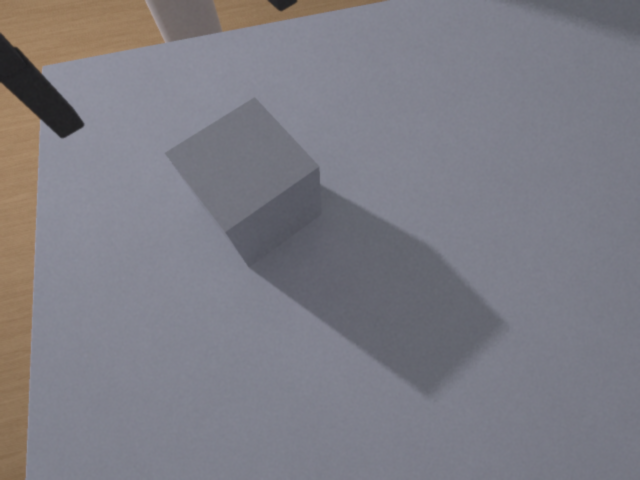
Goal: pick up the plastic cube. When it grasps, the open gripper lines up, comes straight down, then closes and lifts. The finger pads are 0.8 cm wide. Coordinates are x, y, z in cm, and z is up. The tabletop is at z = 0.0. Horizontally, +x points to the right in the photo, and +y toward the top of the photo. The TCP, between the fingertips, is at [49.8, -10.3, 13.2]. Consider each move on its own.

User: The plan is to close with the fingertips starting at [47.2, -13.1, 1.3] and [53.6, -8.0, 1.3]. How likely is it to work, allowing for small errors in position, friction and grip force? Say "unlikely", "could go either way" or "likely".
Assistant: likely

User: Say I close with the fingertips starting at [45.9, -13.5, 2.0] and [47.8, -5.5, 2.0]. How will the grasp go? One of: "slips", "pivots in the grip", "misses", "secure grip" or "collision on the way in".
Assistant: slips

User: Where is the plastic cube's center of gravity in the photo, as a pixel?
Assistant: [251, 187]

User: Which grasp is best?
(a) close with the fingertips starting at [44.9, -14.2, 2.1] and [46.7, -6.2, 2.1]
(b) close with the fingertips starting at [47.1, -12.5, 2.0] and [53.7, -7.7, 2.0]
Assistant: (b)

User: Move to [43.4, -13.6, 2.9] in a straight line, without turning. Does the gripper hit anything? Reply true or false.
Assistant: true

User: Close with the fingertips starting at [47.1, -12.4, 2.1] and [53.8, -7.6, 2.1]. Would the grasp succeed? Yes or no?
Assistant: Yes

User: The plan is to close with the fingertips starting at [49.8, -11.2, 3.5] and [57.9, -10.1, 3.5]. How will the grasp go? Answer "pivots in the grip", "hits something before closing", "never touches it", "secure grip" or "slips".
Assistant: hits something before closing

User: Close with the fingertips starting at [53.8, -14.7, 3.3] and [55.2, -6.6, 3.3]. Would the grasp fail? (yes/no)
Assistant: yes

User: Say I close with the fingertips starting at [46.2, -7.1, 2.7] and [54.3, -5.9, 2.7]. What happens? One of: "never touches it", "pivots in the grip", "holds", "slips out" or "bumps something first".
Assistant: slips out

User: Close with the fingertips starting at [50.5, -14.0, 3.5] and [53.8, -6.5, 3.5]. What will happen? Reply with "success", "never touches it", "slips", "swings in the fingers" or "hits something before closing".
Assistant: hits something before closing

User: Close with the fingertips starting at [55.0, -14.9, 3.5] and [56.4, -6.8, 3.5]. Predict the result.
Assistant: The fingers miss it, and close on air.

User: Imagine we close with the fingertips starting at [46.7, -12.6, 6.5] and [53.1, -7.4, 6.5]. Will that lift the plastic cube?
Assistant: No.
